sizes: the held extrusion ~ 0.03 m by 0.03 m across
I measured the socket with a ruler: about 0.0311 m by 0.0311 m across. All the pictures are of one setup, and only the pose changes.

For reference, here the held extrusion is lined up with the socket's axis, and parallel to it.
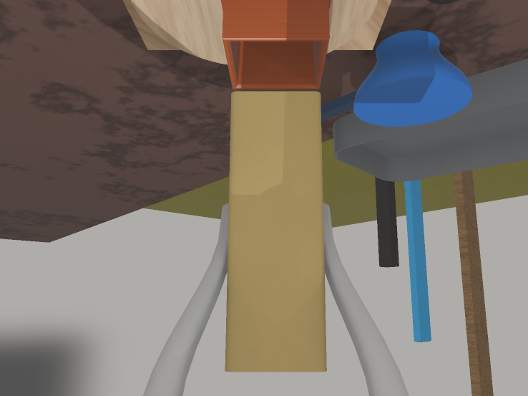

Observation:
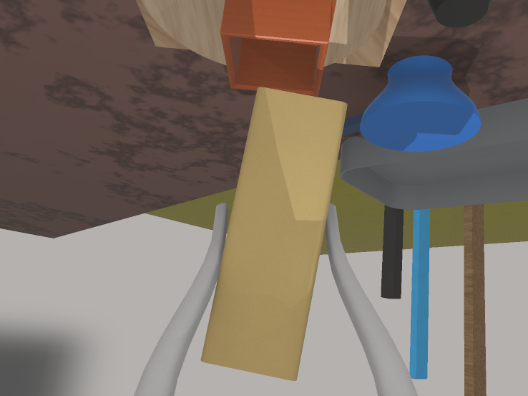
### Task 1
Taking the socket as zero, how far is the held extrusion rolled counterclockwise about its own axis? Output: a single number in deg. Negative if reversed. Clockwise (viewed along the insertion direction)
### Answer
0.0
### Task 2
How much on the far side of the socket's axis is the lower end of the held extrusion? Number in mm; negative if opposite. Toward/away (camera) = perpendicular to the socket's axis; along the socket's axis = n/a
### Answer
-1.1
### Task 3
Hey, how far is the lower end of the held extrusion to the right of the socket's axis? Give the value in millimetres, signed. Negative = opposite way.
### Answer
11.2
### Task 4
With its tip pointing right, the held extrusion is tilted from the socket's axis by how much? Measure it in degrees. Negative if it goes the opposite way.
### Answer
5.1
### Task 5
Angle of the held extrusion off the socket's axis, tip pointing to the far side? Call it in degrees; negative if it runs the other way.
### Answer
-8.0
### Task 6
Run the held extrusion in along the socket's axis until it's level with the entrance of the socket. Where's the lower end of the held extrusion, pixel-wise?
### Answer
(304, 70)
